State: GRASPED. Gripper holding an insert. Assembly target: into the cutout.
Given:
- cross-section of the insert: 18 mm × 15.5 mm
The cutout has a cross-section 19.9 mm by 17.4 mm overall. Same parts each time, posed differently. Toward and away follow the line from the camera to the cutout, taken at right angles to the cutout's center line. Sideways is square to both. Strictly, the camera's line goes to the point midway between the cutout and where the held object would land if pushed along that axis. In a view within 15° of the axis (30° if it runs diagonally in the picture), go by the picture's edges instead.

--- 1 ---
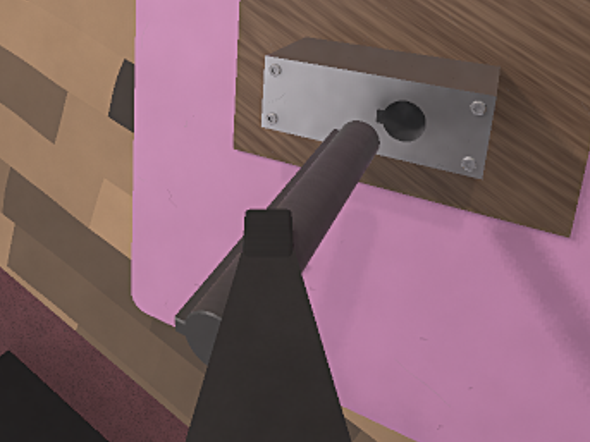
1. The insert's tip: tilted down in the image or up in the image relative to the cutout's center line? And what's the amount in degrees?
Up, 5°

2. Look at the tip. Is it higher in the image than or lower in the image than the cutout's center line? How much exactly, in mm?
Lower, 2 mm

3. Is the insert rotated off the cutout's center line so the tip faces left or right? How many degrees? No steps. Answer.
Right, 2°

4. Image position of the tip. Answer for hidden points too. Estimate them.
(359, 139)

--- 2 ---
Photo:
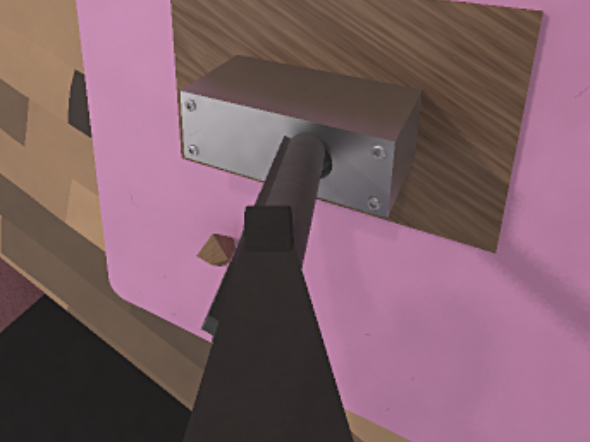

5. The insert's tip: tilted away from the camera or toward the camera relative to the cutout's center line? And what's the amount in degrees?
Away, 15°

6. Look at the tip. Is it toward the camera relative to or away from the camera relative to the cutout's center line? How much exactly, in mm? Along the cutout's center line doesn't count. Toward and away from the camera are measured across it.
Toward, 3 mm

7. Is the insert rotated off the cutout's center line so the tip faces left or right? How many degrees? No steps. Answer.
Left, 9°

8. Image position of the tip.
(305, 151)

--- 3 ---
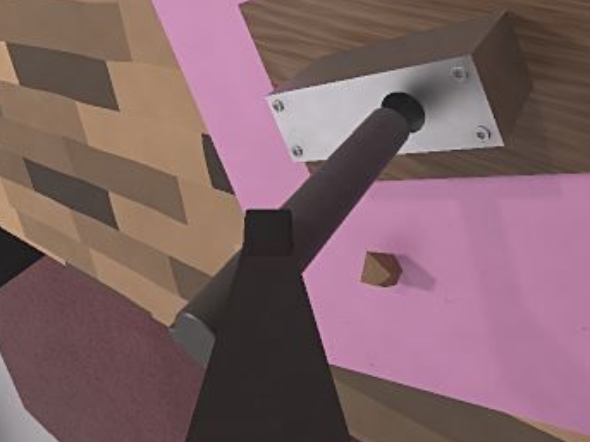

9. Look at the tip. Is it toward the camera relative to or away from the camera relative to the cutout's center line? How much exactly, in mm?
Away, 1 mm

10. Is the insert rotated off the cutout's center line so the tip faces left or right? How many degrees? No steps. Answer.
0°

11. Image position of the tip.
(389, 126)

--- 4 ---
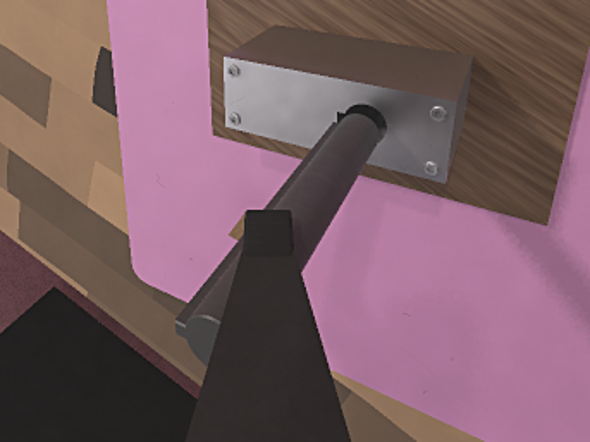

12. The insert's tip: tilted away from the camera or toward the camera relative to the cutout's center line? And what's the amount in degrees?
0°

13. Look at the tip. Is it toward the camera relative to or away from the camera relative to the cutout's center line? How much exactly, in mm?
0 mm

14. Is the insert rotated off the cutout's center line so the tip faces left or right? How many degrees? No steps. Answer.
0°

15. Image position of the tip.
(359, 132)

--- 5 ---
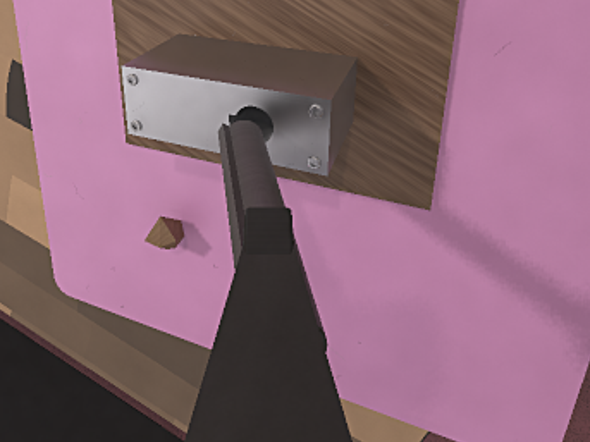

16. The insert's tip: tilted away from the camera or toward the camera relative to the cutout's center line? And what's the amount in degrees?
Away, 21°

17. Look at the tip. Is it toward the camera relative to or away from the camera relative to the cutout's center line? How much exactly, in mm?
0 mm

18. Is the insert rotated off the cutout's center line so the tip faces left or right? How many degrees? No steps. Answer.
Left, 21°

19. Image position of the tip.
(243, 137)

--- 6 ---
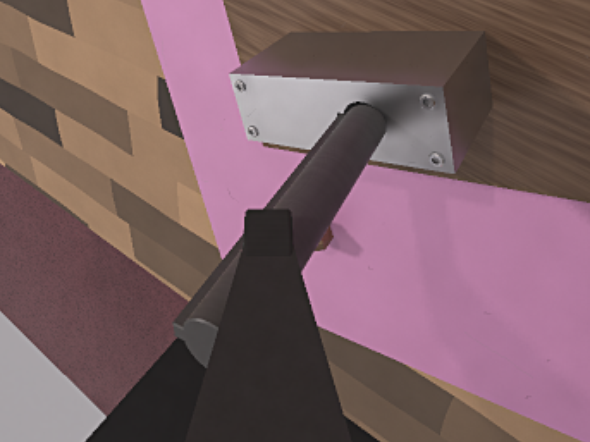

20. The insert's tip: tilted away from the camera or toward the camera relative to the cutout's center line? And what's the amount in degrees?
Away, 7°

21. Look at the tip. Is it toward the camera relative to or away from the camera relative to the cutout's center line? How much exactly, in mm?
Toward, 2 mm

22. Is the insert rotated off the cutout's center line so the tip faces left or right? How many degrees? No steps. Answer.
Left, 4°

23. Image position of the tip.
(366, 123)

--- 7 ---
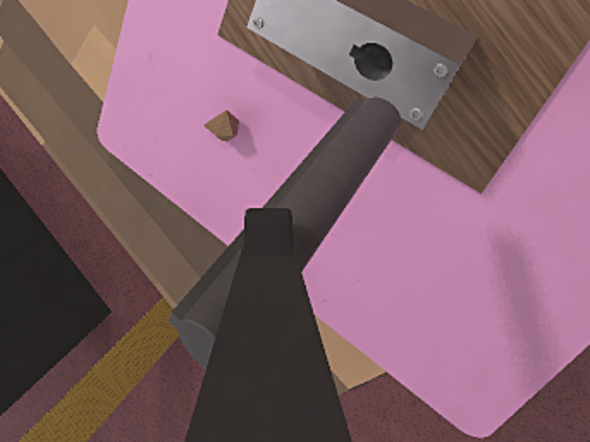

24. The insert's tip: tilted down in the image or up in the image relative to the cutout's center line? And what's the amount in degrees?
Up, 9°

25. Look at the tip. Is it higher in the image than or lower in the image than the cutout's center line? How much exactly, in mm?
Lower, 6 mm

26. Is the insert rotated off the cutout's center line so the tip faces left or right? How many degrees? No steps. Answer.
Right, 4°

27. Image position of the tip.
(380, 115)

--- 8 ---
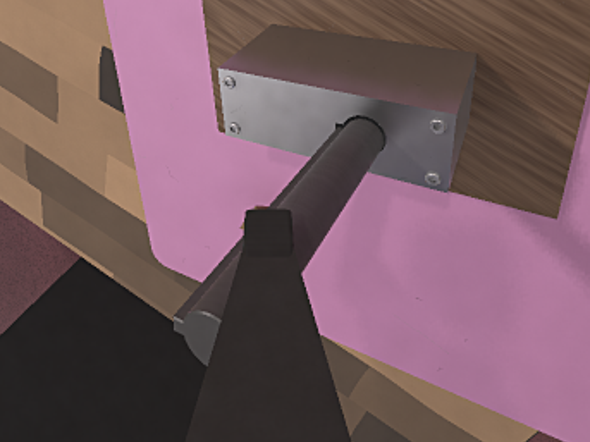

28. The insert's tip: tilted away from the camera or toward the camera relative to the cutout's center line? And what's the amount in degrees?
Away, 7°

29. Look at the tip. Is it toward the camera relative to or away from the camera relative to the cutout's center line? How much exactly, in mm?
0 mm

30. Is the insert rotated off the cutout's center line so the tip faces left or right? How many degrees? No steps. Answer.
Right, 3°

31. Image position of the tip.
(363, 137)
